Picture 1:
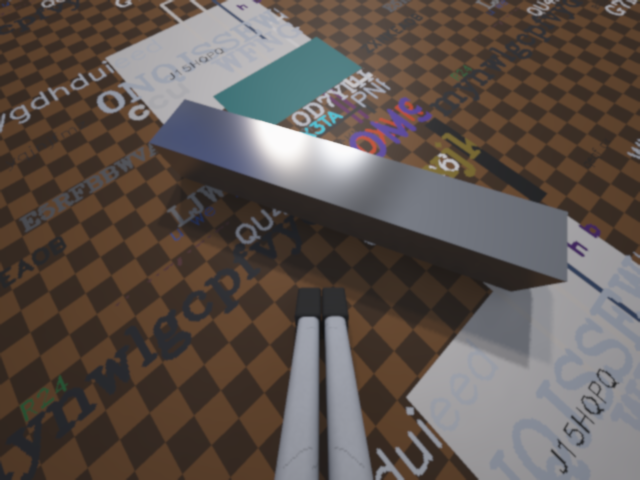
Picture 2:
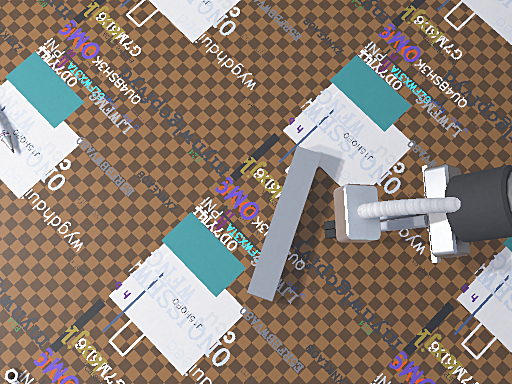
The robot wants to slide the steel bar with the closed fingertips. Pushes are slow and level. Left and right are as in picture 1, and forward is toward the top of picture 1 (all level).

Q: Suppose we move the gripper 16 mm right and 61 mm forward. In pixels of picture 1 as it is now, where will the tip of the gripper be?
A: [353, 173]

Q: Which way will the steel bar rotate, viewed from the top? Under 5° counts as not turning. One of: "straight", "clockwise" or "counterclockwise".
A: counterclockwise
